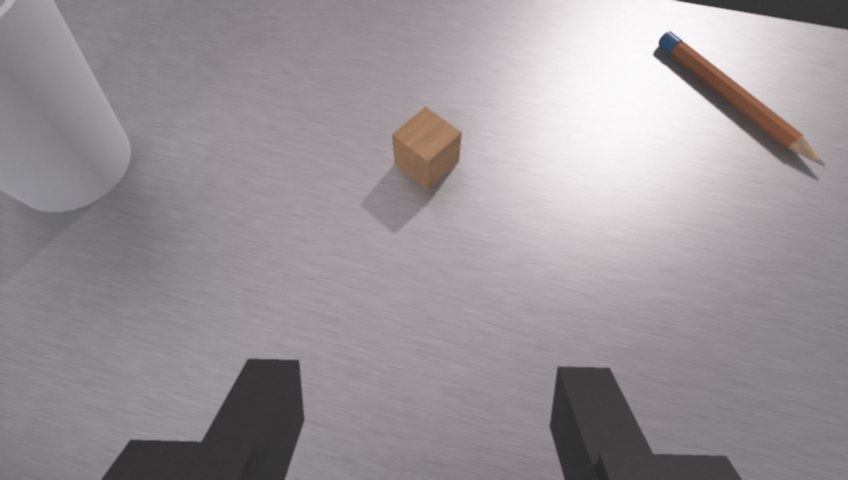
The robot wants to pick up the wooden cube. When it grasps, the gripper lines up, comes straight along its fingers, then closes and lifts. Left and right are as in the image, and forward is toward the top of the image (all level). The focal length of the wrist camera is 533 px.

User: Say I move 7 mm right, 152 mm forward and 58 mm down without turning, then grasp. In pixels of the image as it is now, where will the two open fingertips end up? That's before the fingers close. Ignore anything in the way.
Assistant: (379, 79) and (503, 81)

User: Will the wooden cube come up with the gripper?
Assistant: No.
